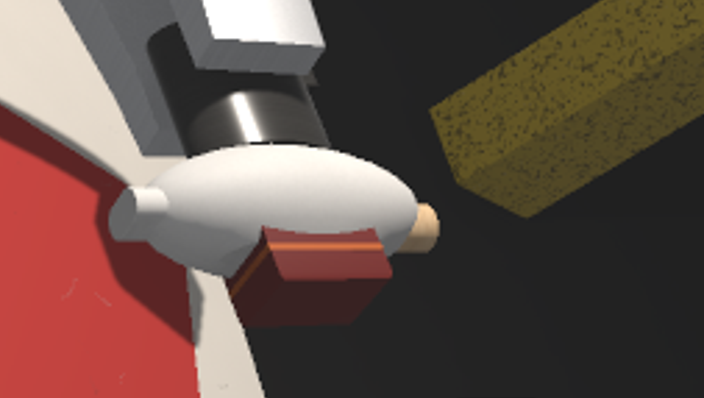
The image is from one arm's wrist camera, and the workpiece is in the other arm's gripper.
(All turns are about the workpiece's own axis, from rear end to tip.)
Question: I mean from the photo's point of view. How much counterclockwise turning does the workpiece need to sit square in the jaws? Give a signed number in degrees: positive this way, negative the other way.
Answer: 2
